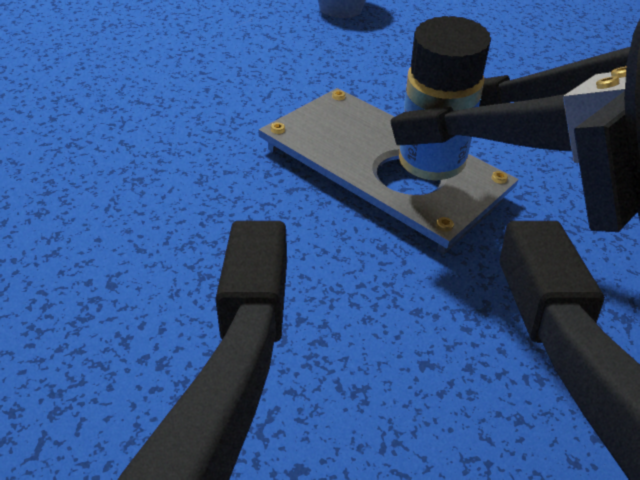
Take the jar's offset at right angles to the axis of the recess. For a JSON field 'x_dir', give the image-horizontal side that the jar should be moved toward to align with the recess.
left
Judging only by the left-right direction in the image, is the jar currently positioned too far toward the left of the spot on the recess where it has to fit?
No
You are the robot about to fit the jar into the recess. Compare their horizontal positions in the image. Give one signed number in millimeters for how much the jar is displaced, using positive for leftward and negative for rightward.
-7.2 mm
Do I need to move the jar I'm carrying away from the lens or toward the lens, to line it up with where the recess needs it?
I need to move it away from the lens.
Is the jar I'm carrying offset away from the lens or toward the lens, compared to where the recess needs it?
It's offset toward the lens.
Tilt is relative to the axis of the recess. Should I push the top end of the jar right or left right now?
Right
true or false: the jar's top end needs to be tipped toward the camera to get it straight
false
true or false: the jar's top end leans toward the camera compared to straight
true
